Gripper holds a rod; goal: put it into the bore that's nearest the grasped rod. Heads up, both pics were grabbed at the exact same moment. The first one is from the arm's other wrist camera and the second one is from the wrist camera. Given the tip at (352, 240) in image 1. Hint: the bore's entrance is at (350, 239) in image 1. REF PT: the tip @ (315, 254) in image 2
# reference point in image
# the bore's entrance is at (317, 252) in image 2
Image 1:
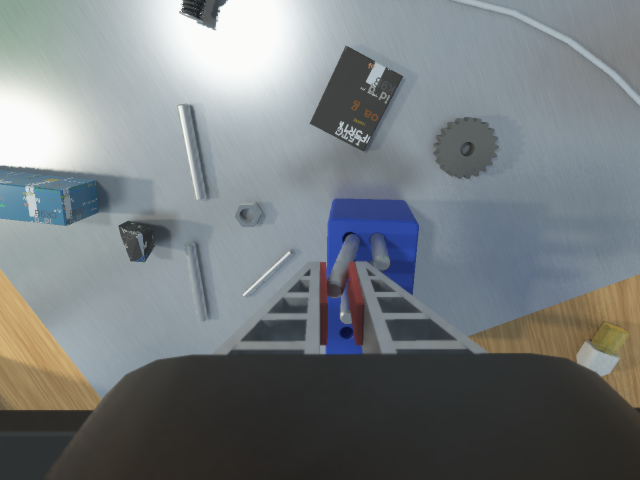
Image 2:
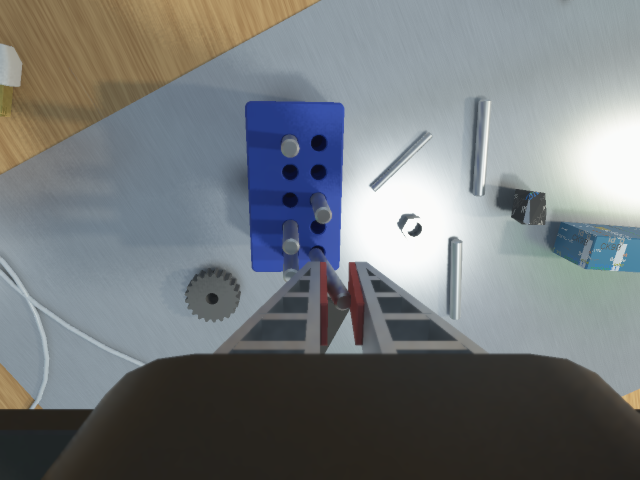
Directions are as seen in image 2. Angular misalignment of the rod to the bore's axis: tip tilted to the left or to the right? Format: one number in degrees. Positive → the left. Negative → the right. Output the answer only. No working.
7
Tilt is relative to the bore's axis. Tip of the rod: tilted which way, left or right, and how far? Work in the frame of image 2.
7° to the left
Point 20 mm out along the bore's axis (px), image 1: (350, 254)
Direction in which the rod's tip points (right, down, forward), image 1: [0.20, -0.33, 0.92]
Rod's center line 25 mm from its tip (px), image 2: (326, 273)
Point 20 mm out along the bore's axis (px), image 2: (320, 268)
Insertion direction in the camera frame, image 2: [-0.08, -0.30, 0.95]
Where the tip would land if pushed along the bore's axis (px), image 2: (315, 253)
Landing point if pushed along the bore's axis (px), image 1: (352, 239)
